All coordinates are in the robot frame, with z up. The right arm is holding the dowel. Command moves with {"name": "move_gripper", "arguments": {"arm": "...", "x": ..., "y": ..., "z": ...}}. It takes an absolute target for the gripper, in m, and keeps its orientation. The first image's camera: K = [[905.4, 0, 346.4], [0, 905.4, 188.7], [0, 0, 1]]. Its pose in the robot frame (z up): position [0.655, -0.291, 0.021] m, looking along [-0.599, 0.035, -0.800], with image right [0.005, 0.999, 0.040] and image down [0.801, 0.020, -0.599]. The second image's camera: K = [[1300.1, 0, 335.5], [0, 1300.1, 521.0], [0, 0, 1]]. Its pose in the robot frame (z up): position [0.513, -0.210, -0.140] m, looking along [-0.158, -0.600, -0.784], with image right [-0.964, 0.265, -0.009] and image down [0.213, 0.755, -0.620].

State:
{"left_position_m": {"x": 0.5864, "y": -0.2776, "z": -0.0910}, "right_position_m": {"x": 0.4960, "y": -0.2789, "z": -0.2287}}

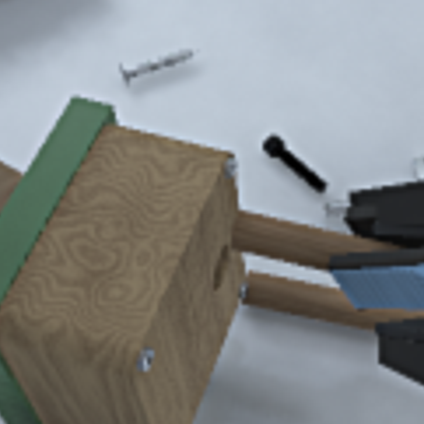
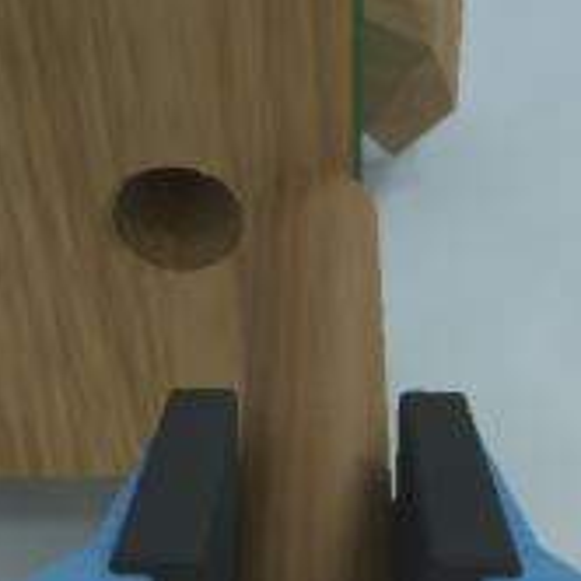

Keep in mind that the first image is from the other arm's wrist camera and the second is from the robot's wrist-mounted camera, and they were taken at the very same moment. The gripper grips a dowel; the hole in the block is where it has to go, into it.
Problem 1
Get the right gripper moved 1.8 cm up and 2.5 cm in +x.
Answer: {"name": "move_gripper", "arguments": {"arm": "right", "x": 0.5210, "y": -0.2789, "z": -0.2107}}
